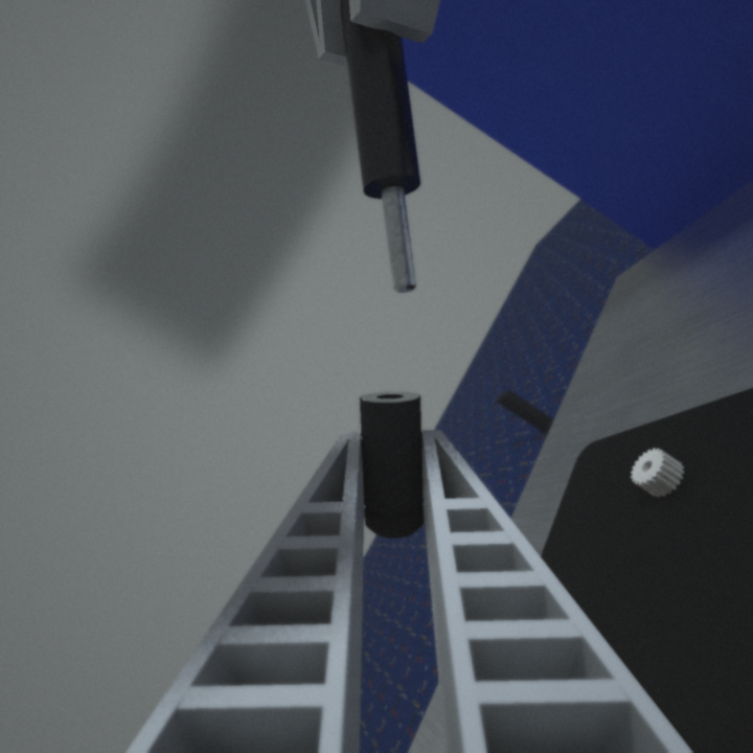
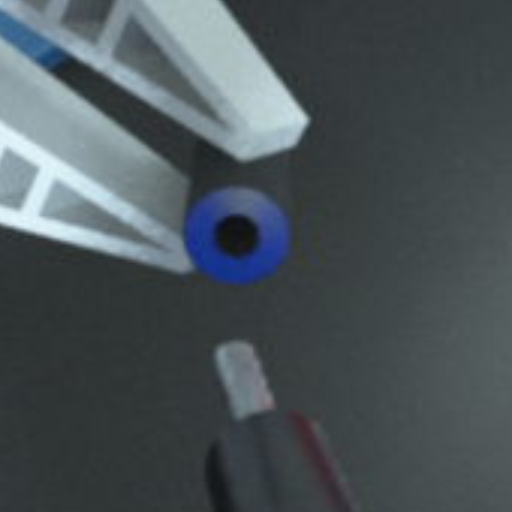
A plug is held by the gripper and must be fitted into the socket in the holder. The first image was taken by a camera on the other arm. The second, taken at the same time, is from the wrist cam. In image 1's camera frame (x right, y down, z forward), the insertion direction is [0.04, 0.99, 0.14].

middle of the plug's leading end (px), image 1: [405, 291]
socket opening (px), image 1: [390, 396]
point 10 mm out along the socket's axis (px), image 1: [388, 339]
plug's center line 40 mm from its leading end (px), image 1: [375, 62]
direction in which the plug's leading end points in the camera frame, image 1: [0.13, 0.99, -0.01]
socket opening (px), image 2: [236, 236]
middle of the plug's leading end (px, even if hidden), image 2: [234, 358]
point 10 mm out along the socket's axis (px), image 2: [233, 280]
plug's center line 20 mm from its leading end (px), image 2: [274, 480]
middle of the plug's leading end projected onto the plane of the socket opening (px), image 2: [238, 270]
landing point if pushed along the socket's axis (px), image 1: [408, 394]

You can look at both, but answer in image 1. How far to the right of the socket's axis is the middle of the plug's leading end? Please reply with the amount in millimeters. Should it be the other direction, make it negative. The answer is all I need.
3.2

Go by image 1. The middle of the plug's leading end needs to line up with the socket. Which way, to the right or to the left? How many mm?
left, 3.2 mm

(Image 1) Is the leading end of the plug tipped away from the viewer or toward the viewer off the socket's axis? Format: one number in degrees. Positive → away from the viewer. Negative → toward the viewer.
-9

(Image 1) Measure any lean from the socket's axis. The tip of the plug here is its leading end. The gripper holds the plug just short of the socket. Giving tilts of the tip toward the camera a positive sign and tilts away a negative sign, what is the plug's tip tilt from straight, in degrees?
+9°

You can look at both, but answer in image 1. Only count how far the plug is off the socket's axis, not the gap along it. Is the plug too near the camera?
No

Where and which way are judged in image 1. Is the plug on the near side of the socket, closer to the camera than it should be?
No

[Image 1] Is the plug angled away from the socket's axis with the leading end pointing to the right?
yes

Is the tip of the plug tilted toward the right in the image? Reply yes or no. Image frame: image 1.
yes

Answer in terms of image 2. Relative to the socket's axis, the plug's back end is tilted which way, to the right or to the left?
right

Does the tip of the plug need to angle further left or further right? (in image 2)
Further right

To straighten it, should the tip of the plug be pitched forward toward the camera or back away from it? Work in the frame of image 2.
The tip should be pitched forward toward the camera.

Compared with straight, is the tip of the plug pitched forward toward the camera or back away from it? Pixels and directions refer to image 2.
The tip is pitched back away from the camera.
